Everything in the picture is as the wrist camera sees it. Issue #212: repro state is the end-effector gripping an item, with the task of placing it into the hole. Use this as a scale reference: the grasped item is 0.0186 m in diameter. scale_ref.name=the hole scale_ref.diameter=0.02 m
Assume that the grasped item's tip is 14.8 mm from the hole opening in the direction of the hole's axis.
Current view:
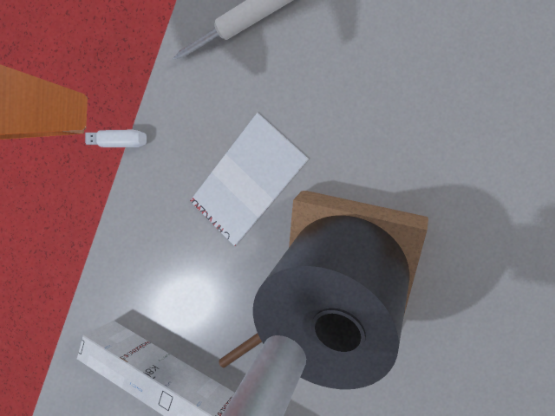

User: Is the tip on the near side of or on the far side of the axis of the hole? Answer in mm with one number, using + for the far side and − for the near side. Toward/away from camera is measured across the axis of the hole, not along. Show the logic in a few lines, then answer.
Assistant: Tip at (285, 351), hole at (337, 333)
Gap along the axis ≈ 14.8 mm
Pushed straight in, it lands at (297, 328)
Its miss has a component of 13.6 px to the far side
Scale that way ≈ 1.7 px/mm
Offset = 13.6 / 1.7 = 8.0 mm
So: 8.0

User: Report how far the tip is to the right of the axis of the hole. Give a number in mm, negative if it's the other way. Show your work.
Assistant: Tip at (285, 351), hole at (337, 333)
Gap along the axis ≈ 14.8 mm
Pushed straight in, it lands at (297, 328)
Its miss has a component of 38.3 px left
Scale that way ≈ 2.37 px/mm
Offset = 38.3 / 2.37 = 16.2 mm
So: -16.2
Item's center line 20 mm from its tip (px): (266, 389)
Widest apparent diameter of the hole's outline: 49 px
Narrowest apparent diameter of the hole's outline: 35 px
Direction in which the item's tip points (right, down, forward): [0.37, -0.39, 0.84]
